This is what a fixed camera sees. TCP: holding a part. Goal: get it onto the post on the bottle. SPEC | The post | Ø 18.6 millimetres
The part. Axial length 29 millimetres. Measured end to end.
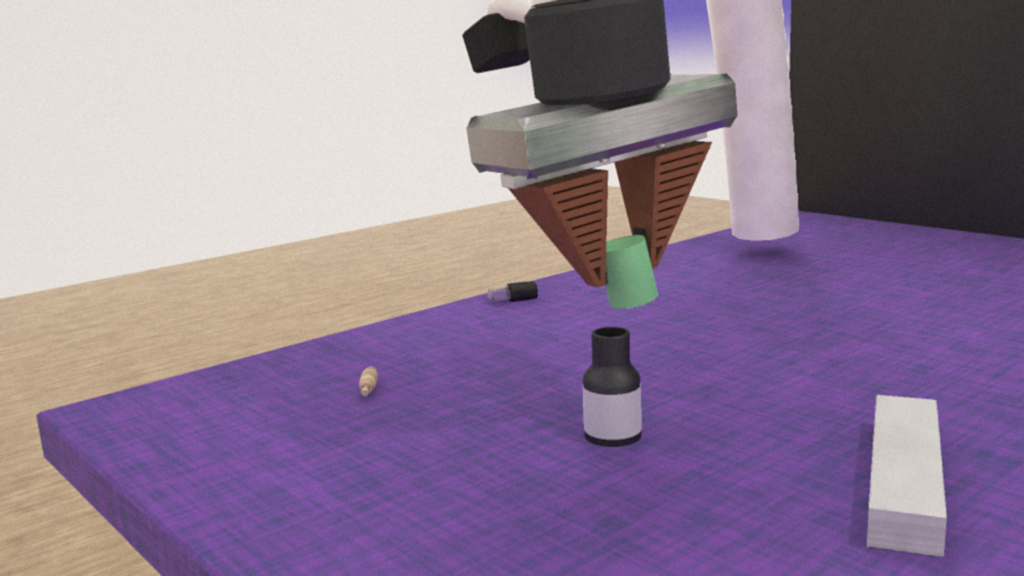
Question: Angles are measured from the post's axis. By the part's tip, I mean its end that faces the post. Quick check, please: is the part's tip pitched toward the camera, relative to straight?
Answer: No
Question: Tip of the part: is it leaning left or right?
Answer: Right.
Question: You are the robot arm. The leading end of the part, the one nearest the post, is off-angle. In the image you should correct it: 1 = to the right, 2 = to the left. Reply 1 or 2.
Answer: 2
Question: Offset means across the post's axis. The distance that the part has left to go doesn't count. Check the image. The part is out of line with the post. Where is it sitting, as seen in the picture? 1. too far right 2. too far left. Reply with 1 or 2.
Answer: 1
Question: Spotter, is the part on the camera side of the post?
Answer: No
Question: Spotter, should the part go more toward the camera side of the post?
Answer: Yes
